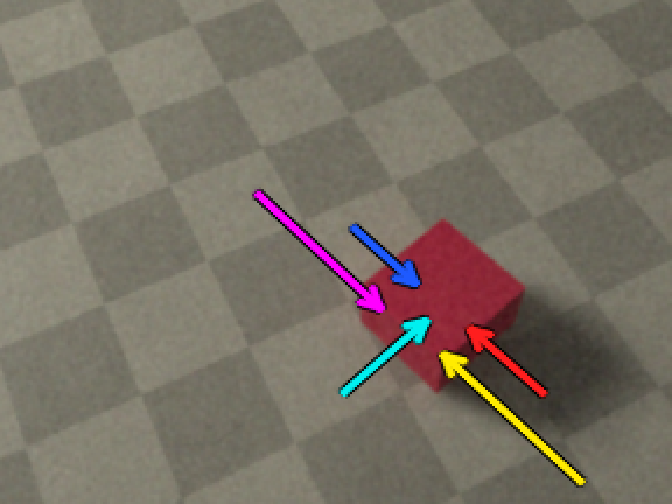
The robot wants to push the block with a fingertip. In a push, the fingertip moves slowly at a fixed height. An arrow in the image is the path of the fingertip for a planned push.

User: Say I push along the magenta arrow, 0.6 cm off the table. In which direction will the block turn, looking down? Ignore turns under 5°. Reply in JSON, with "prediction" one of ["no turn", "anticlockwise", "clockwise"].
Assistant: {"prediction": "anticlockwise"}
